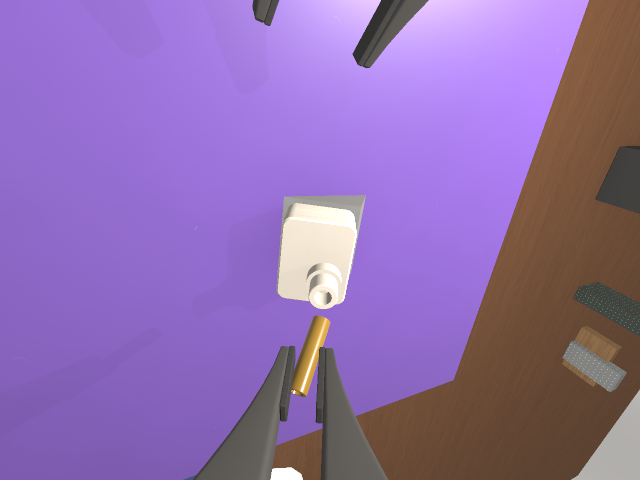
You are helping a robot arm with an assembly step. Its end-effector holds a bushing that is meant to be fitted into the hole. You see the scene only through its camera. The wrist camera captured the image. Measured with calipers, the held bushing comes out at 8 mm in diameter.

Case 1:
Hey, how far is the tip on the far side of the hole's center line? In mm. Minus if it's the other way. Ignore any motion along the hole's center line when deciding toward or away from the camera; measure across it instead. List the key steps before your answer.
Tip at [321, 320], hole at [323, 297]
Gap along the axis ≈ 13.8 mm
Pushed straight in, it lands at [322, 301]
Its miss has a component of 4.1 px further from the camera
Scale that way ≈ 1.74 px/mm
Offset = 4.1 / 1.74 = 2.4 mm
So: 2.4

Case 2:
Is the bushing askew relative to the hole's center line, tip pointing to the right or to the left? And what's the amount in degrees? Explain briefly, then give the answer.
Tip at [321, 320]
30 mm back along its center line: [298, 388]
If it were straight, that would be at [318, 372]
The difference has a component of 20.4 px to the left
At about 2.65 px/mm, that's 20.4 / 2.65 = 7.7 mm
Its tail end leans asin(7.7 / 30) = 15° that way, so its tip points to the right
So: 15 degrees right

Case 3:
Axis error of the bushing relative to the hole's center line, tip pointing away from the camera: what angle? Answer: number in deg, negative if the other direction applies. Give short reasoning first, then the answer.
If it were straight, the bushing would be seen about 38° from end-on
It's seen about 67° from end-on
Its tail end leans 67 - 38 = 29° further from the camera, so its tip points nearer to the camera
So: -29

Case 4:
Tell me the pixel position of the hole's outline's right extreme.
[331, 298]

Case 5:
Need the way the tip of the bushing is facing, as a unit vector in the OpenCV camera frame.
[0.31, -0.76, 0.57]

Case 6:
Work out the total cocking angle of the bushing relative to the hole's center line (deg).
31
